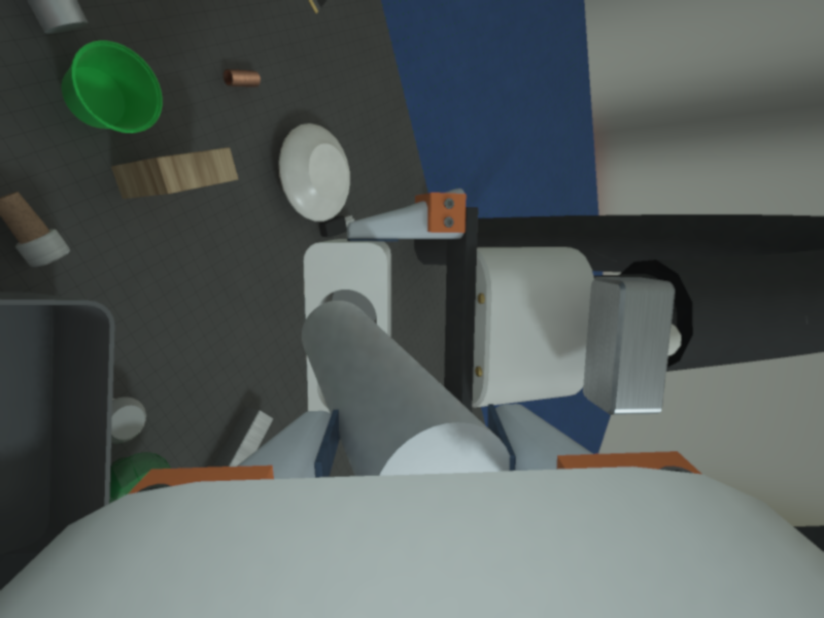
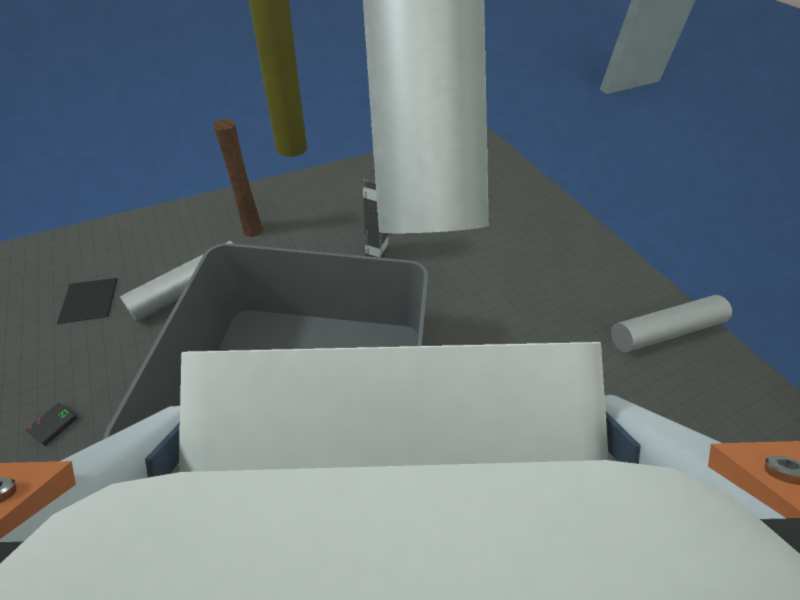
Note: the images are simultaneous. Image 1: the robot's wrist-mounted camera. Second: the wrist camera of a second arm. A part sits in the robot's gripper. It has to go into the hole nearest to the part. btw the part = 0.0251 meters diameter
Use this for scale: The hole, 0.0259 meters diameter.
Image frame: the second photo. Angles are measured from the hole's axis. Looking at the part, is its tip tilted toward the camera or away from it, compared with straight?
away
